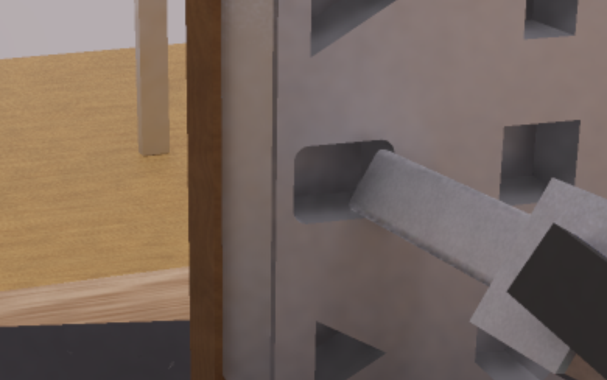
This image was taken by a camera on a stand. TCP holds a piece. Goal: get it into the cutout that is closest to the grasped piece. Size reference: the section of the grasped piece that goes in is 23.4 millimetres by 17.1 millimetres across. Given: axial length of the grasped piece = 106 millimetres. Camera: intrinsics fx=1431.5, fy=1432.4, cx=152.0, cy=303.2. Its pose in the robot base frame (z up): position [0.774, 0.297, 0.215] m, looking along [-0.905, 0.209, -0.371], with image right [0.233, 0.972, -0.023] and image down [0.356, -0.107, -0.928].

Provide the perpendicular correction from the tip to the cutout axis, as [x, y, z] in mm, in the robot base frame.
[0.0, -12.4, 3.1]

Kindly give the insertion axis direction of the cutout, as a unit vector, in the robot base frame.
[-1.00, 0.00, 0.00]

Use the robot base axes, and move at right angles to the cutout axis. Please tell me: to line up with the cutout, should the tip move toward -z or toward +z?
+z

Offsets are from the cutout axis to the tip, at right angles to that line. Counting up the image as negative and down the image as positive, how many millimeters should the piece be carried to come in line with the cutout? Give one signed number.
-2.8 mm

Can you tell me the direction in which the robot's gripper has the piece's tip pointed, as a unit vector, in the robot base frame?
[-1.00, -0.08, -0.05]

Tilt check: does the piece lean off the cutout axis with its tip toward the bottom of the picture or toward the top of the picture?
down

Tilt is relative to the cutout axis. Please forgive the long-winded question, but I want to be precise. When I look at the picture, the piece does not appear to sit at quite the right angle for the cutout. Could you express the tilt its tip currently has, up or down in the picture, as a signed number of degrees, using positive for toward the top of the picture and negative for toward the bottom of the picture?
-3°

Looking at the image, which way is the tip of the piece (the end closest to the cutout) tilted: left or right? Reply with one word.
left

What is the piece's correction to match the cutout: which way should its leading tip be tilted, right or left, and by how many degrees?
Right, 4 degrees

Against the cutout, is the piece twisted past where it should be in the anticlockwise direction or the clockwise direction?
clockwise

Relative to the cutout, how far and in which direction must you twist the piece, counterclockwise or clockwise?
Twist it 32° counterclockwise.

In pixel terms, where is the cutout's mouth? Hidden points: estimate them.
(343, 182)

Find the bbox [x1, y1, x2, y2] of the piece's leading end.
[346, 146, 450, 245]

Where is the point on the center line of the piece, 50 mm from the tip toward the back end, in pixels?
(504, 249)

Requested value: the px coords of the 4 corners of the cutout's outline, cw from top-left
(294, 147), (395, 138), (391, 215), (293, 225)

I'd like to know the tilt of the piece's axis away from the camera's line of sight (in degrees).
31 deg

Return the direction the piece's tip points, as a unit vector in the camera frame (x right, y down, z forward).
[-0.31, -0.30, 0.90]

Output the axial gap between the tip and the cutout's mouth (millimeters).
6.2 mm

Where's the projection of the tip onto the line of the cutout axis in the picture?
(352, 188)

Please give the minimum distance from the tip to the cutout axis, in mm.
12.7 mm
